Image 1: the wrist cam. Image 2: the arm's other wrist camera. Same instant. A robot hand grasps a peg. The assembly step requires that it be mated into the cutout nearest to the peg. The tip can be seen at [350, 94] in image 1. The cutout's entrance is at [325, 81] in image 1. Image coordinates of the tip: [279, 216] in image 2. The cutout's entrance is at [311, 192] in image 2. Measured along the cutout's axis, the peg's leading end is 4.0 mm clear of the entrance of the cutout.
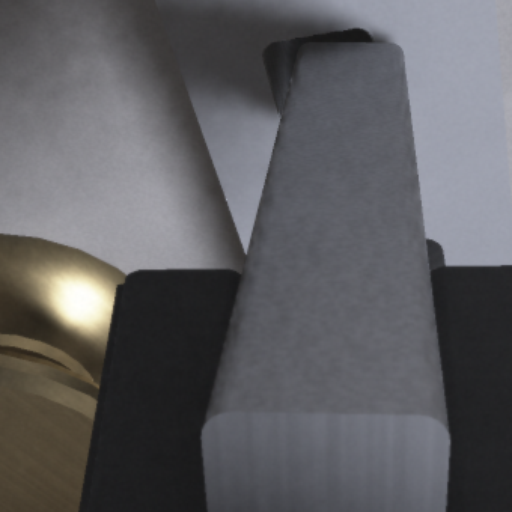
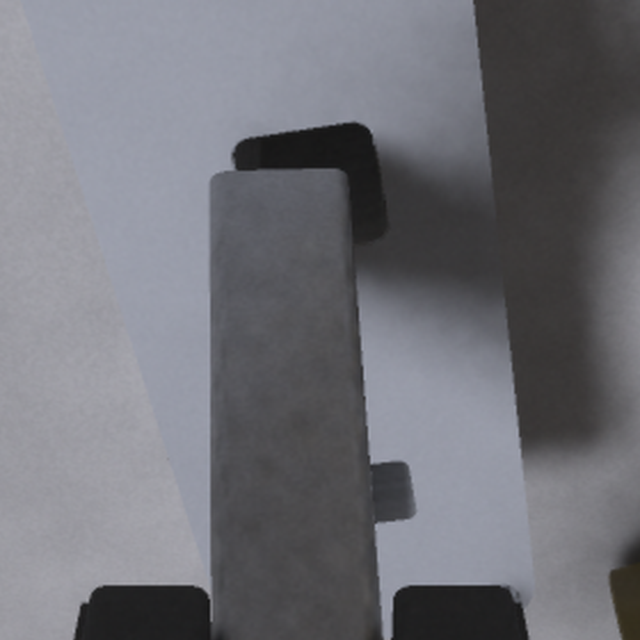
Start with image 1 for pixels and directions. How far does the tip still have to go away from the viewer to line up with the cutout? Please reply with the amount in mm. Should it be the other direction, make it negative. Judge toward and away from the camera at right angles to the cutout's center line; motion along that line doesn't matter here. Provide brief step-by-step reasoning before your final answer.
Image 1: tip at [350, 94], cutout at [325, 81]
Image 2: tip at [279, 216], cutout at [311, 192]
Let g be the gap along the axis, d the offset away from image 1's camera, and s the offset to the right in image 1
s ≈ 3.5 mm
In image 1 it looks 1.7 mm out along the axis: 0.56 g + 0.83 d - 0.02 s = 1.7
In image 2 it looks 2.6 mm out along the axis: 0.52 g - 0.86 d + 0.02 s = 2.6
Solving: g = 4.0 mm, d = -0.5 mm
=> +0.5
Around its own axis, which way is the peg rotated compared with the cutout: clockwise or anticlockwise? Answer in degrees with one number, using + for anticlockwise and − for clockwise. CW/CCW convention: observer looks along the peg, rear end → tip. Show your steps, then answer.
Across its tip, its midline runs from [297, 93] to [403, 94]
Matched to the cutout, that would run from [298, 102] to [402, 85]
So it's rolled about 10° clockwise
=> -10
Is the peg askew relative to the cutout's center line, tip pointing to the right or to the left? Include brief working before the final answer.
Tip at [350, 94]
50 mm back along its center line: [340, 268]
If it were straight, that would be at [364, 384]
The difference has a component of 21.1 px to the left
At about 10.51 px/mm, that's 21.1 / 10.51 = 2.0 mm
Its rear end leans asin(2.0 / 50) = 2° that way, so its tip points to the right
=> Right
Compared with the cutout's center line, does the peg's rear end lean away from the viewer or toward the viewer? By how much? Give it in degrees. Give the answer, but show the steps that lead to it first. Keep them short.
If it were straight, the peg would be seen about 35° from end-on
It's seen about 18° from end-on
Its rear end leans 35 - 18 = 17° toward the viewer, so its tip points away from the viewer
=> 17° toward
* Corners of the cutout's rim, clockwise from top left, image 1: [260, 45], [369, 26], [385, 116], [284, 132]
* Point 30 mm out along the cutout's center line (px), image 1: [327, 225]
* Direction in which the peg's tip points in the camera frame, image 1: [0.03, -0.44, 0.90]
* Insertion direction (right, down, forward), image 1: [-0.02, -0.68, 0.73]
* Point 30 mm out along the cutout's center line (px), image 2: [310, 359]
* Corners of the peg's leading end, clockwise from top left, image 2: [208, 171], [349, 167], [345, 258], [214, 261]
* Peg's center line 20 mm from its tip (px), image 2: [285, 367]
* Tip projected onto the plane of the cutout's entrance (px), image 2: [280, 197]
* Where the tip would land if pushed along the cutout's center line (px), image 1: [349, 77]
